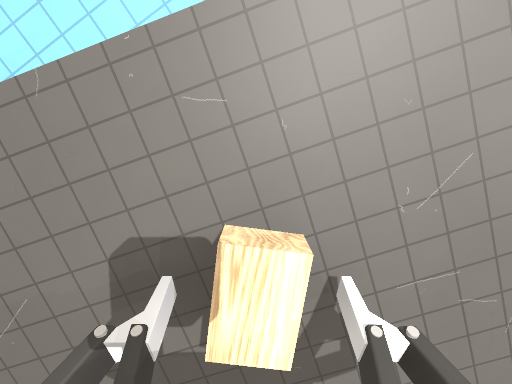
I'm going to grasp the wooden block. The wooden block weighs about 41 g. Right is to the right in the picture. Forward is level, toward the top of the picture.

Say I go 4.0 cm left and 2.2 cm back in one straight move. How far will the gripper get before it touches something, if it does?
About 2.7 cm
